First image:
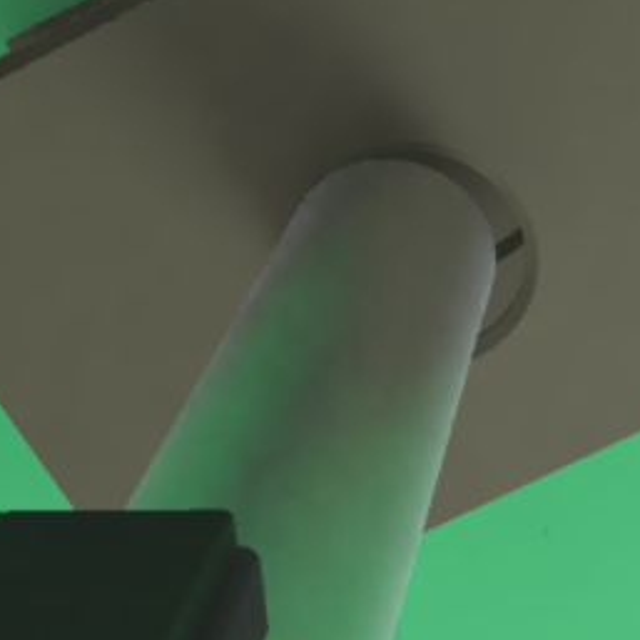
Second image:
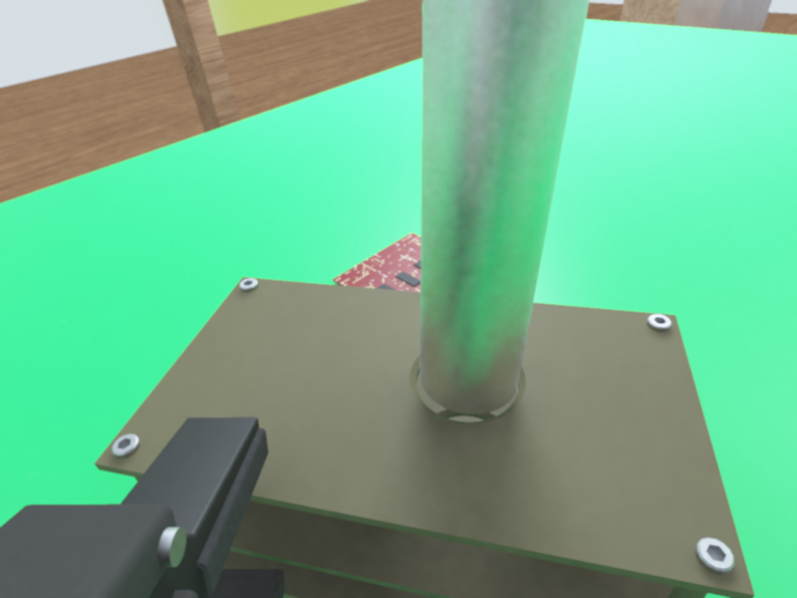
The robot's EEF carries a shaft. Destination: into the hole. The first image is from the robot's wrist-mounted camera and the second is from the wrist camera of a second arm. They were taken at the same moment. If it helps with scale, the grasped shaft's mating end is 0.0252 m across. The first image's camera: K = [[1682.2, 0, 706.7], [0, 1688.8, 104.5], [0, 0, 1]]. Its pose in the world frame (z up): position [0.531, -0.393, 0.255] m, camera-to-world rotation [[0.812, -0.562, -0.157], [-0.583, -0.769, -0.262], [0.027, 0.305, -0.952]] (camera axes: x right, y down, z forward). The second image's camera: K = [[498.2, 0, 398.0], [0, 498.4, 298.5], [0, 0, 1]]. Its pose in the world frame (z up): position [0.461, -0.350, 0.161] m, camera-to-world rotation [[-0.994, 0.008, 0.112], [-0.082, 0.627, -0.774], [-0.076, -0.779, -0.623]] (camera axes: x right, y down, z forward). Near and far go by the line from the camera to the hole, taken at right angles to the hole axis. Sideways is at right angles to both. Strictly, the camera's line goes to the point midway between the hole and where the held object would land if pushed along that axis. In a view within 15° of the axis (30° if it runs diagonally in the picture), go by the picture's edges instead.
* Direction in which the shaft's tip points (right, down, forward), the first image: [0.01, -0.35, 0.94]
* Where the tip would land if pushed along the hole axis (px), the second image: (468, 385)
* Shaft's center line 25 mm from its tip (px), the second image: (475, 306)
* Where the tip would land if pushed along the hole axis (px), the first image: (397, 242)
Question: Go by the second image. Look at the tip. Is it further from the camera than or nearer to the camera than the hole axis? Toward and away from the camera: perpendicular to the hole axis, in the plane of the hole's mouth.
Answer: Nearer
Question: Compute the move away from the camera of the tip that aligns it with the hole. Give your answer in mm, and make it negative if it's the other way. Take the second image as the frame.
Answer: +3
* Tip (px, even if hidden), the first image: (395, 248)
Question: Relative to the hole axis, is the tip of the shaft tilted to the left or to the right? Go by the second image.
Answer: Left
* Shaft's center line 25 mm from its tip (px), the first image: (354, 346)
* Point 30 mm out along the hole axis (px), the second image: (467, 288)
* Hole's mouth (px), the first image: (415, 259)
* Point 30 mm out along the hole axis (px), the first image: (376, 368)
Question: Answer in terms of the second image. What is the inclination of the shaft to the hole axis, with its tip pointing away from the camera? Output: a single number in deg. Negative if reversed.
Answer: -1
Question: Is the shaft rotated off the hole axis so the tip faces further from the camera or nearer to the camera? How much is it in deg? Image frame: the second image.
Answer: 1 degree nearer
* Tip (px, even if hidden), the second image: (468, 380)
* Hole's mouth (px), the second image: (466, 377)
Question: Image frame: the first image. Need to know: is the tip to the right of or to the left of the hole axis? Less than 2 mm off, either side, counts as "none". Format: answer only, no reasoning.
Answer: Left
